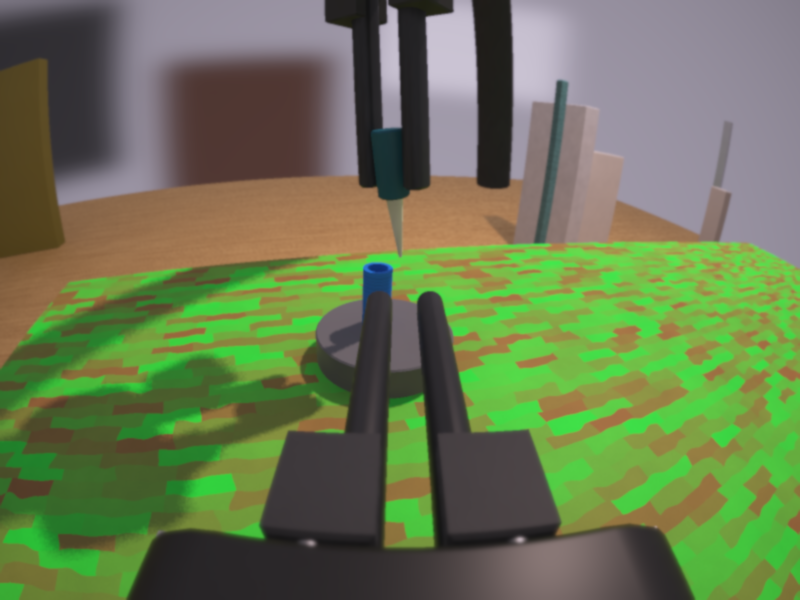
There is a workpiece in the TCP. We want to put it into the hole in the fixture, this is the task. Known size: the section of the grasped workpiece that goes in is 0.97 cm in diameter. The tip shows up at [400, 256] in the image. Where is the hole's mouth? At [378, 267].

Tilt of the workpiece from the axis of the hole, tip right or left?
right

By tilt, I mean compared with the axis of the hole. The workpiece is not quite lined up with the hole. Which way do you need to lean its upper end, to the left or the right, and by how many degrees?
To the right, 9°

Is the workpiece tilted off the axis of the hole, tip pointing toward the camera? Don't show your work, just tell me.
no

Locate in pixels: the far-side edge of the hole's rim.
[378, 263]

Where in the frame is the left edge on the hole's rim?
[367, 267]

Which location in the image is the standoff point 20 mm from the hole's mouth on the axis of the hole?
[379, 235]

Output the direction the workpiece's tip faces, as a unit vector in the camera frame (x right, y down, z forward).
[0.09, 0.86, 0.50]

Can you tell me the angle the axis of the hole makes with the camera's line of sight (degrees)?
68

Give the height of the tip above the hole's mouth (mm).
7.0

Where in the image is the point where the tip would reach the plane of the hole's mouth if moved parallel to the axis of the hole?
[399, 267]
